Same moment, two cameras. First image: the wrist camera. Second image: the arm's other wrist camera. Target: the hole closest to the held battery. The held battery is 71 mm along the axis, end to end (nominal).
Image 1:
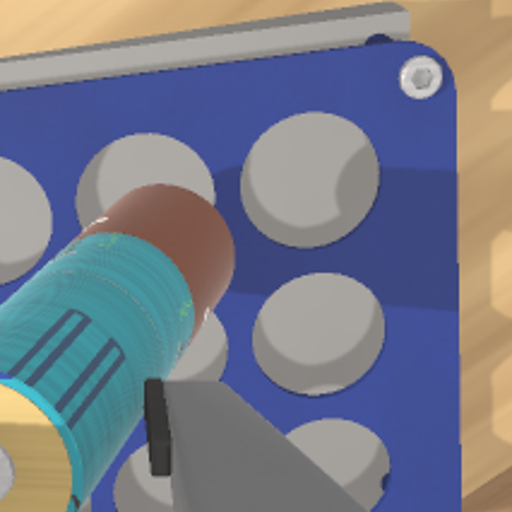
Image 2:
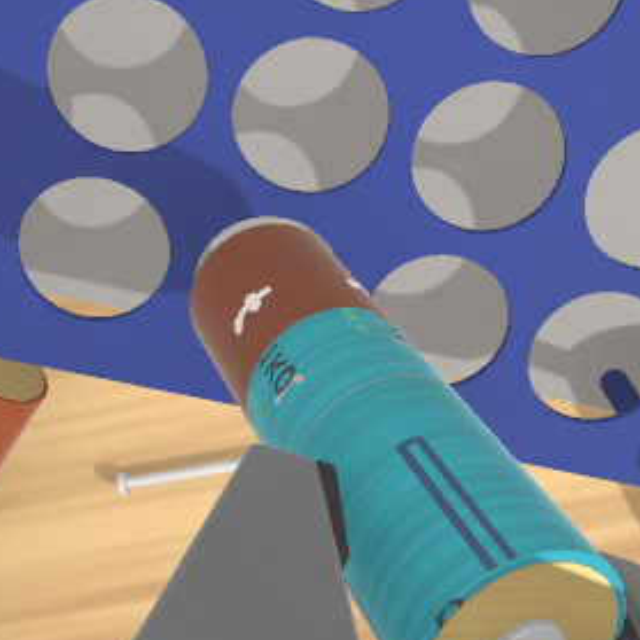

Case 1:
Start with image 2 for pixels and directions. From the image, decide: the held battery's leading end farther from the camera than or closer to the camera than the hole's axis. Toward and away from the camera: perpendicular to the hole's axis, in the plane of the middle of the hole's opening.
closer
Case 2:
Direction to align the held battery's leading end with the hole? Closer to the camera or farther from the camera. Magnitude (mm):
farther, 4.5 mm
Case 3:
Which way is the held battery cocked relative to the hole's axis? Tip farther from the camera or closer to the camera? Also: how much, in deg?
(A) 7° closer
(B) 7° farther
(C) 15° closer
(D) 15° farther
A
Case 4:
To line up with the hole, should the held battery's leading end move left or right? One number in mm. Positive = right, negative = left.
0.7
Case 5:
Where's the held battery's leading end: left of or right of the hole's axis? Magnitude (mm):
left, 0.7 mm
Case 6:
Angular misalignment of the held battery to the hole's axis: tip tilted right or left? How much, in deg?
left, 18°
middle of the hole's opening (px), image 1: (145, 203)
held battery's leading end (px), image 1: (165, 252)
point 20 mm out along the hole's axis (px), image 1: (152, 240)
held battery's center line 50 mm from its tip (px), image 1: (50, 386)
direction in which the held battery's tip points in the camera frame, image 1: [0.32, -0.37, 0.87]
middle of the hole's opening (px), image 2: (268, 288)
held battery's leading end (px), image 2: (263, 294)
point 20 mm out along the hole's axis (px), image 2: (271, 344)
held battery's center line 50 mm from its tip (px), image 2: (423, 513)
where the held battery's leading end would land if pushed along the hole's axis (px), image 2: (262, 259)
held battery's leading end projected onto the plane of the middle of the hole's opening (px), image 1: (160, 226)
